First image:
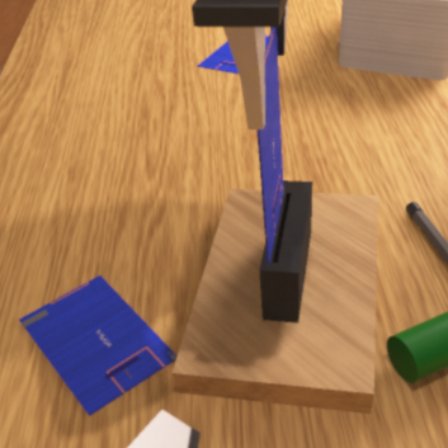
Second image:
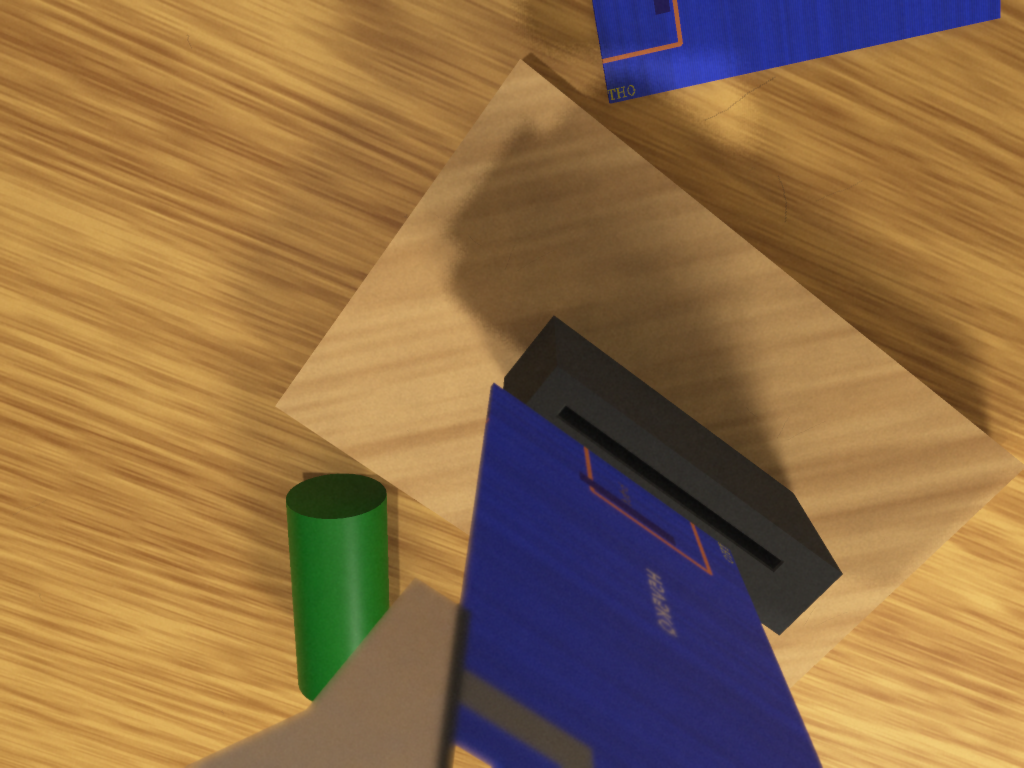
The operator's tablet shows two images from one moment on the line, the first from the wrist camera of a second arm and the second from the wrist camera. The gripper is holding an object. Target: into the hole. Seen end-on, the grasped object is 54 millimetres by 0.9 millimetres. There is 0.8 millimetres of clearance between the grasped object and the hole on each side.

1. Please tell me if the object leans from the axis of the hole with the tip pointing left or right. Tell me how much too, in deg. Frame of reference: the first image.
Right, 1°
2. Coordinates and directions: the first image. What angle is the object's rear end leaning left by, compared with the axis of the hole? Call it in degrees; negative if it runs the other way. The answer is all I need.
1
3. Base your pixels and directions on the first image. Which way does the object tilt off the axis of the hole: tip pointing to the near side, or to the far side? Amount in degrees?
0°
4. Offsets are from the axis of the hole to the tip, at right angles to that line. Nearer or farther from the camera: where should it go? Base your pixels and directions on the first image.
farther
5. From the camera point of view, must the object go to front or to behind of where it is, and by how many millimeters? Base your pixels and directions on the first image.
To behind, 16 mm
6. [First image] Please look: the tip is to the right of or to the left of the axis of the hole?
Left
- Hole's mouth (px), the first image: [281, 225]
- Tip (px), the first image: [276, 226]
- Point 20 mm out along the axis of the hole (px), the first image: [281, 193]
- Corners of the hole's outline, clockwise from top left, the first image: [286, 193], [290, 193], [277, 262], [272, 262]
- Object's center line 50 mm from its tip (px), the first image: [270, 134]
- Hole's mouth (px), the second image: [673, 490]
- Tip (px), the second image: [614, 470]
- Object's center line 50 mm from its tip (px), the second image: [649, 638]
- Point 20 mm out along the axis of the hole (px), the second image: [690, 542]
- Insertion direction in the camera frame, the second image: [0.02, -0.34, 0.94]
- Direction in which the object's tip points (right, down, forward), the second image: [0.02, -0.32, 0.95]
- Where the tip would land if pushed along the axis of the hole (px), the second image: [608, 441]
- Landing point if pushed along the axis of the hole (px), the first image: [276, 246]
